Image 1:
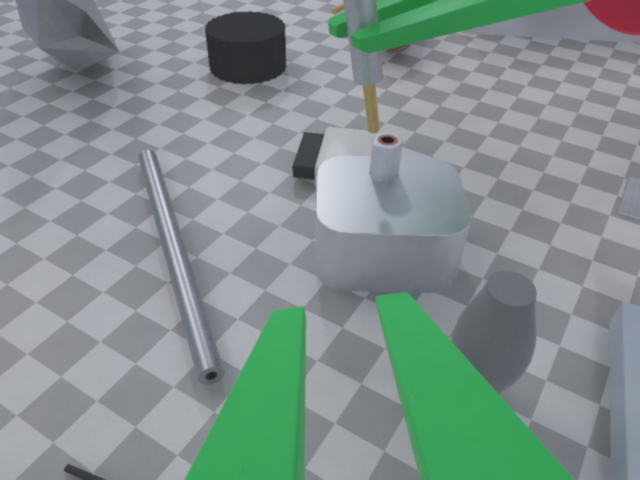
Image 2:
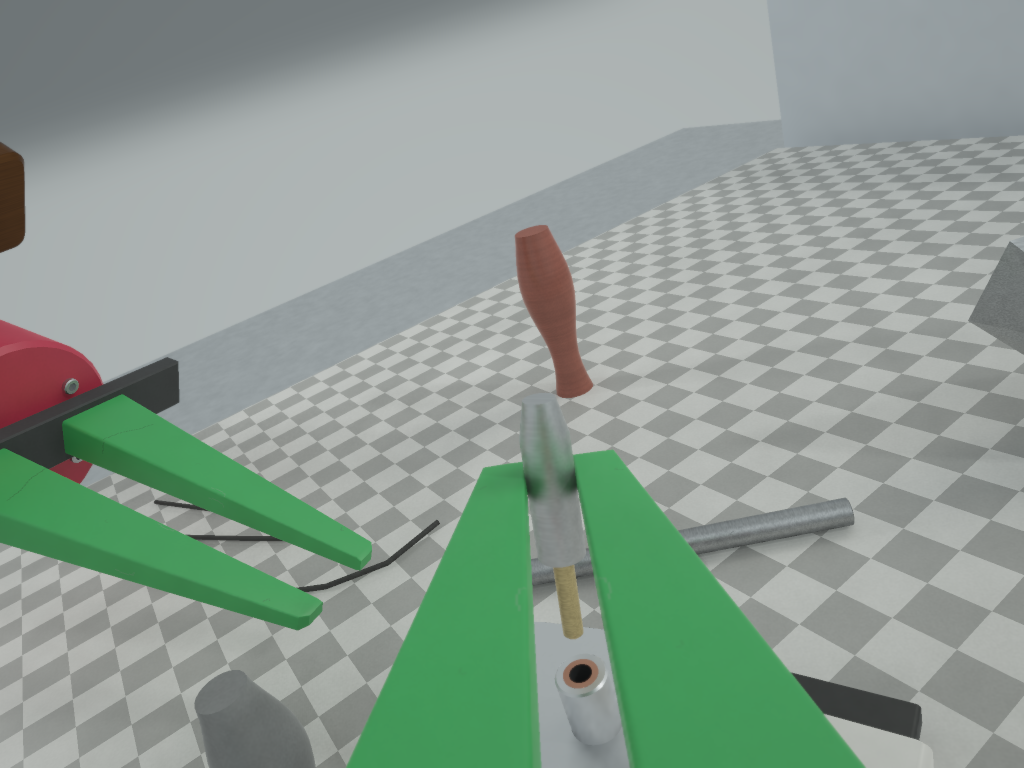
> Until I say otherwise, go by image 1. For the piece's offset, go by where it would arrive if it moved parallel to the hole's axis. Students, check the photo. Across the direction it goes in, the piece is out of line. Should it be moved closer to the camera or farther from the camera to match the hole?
Farther
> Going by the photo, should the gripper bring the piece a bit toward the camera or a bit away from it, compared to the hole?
A bit away from the camera, 2.7 mm.
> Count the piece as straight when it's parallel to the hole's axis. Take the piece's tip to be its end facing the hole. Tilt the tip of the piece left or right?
Left
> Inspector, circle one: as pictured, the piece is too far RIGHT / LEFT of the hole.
Left
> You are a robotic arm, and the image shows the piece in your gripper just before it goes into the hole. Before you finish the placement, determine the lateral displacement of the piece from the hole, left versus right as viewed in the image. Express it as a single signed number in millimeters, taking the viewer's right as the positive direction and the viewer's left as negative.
-4.8 mm
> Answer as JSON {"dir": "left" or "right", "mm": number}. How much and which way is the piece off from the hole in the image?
{"dir": "left", "mm": 4.8}
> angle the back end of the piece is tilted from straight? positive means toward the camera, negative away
-2.2°
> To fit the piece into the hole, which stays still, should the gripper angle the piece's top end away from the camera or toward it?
Angle the top end 2.2 degrees toward the camera.
